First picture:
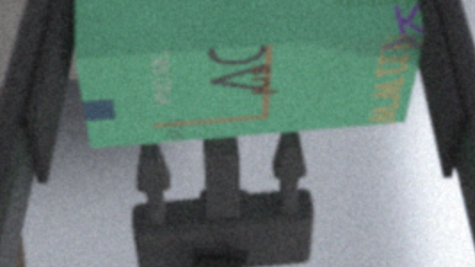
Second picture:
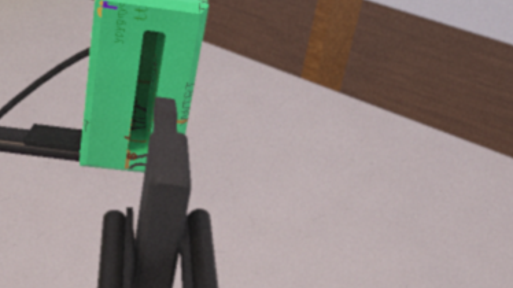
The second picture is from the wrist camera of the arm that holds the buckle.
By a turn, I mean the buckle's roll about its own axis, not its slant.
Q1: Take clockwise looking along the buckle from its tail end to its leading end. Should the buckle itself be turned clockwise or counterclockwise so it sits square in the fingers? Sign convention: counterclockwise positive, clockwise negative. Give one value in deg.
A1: 9

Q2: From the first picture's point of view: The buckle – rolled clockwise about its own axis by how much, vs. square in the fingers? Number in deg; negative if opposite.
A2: -9
